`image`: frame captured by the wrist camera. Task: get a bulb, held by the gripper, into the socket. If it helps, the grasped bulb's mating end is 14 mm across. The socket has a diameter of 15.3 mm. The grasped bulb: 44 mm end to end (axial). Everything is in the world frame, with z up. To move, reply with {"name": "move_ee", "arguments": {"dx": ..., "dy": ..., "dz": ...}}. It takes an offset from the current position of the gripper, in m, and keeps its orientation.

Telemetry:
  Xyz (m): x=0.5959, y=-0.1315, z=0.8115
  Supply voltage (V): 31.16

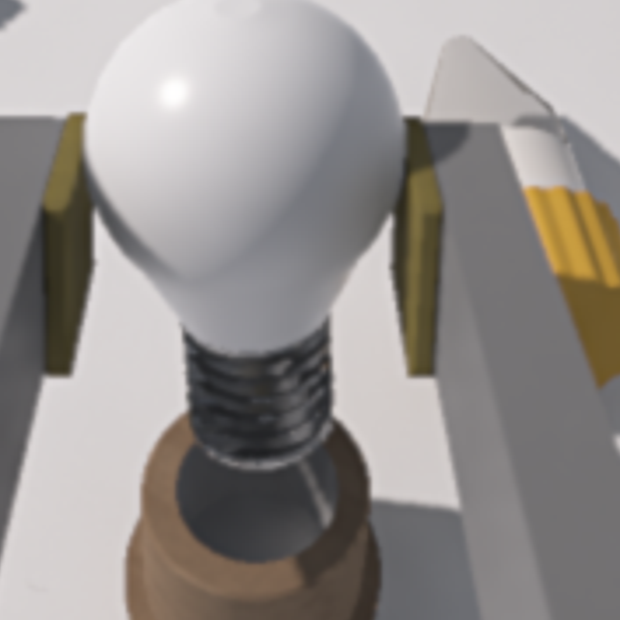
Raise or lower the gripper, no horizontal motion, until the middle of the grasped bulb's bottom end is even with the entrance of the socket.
{"name": "move_ee", "arguments": {"dx": 0.0000, "dy": 0.0000, "dz": -0.0049}}
